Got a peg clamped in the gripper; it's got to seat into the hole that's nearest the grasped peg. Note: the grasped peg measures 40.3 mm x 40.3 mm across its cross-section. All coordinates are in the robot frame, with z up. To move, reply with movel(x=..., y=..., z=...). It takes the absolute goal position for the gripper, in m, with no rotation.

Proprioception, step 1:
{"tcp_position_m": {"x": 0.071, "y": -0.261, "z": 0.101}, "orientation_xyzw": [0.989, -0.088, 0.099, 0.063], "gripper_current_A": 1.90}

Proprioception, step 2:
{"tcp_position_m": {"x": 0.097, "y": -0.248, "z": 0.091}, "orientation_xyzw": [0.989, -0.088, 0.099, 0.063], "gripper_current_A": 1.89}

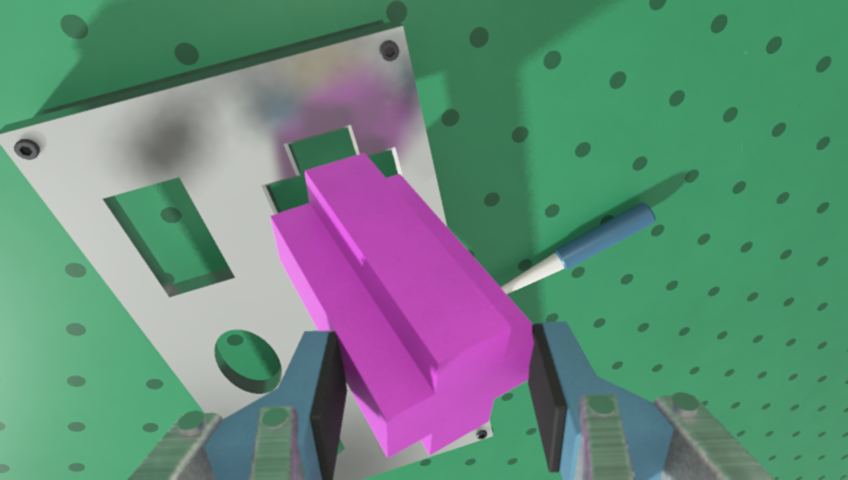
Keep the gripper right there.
movel(x=0.097, y=-0.248, z=0.091)
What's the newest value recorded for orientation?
[0.989, -0.088, 0.099, 0.063]
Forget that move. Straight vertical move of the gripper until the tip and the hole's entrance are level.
movel(x=0.097, y=-0.248, z=0.073)
